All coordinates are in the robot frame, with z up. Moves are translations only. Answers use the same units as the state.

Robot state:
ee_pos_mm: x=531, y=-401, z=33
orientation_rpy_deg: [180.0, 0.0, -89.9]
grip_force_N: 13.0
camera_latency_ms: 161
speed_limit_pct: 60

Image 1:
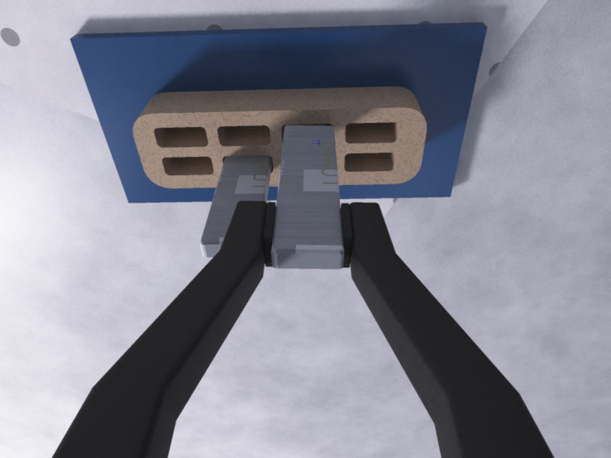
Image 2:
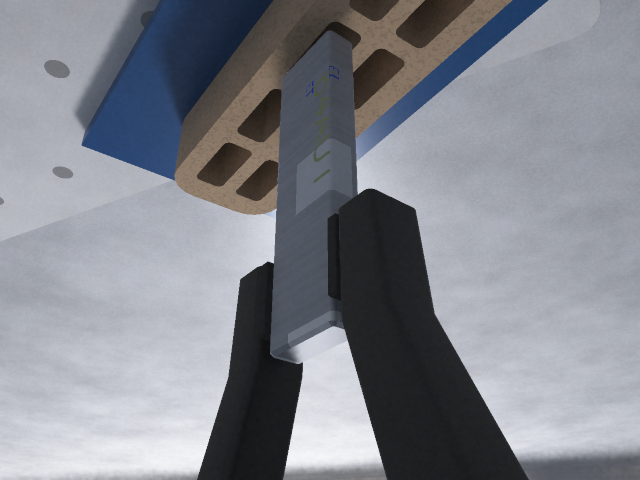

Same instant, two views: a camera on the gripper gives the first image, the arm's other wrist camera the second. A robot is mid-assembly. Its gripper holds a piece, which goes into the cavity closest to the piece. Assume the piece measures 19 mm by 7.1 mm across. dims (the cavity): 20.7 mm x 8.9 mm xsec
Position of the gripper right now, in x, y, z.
x=531, y=-401, z=33

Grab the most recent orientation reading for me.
[180.0, 0.0, -89.9]

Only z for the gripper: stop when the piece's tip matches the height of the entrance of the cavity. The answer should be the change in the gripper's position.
x=0, y=0, z=-3
